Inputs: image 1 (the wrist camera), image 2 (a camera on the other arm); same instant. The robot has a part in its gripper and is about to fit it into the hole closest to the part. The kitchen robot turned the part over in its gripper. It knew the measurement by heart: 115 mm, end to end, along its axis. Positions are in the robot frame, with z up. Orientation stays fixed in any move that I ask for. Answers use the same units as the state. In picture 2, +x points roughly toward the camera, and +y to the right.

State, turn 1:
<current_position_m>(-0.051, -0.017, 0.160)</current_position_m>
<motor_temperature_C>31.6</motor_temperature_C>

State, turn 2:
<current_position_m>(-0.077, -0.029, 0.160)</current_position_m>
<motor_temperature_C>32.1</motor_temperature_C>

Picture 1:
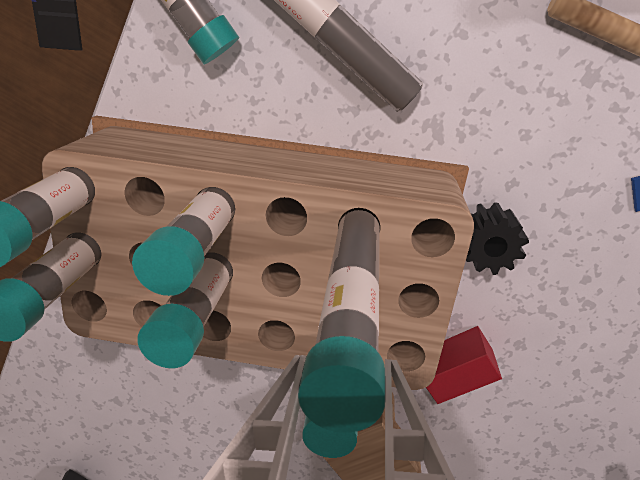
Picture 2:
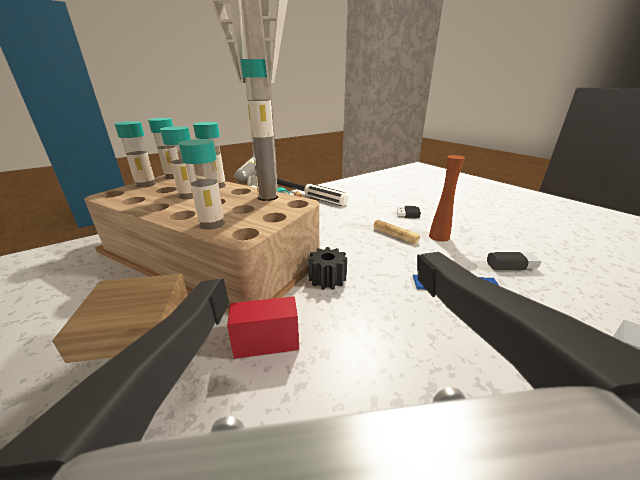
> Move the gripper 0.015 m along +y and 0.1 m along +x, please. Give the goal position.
(0.023, -0.014, 0.160)

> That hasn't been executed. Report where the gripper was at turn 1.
(-0.051, -0.017, 0.160)

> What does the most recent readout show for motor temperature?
32.1 C
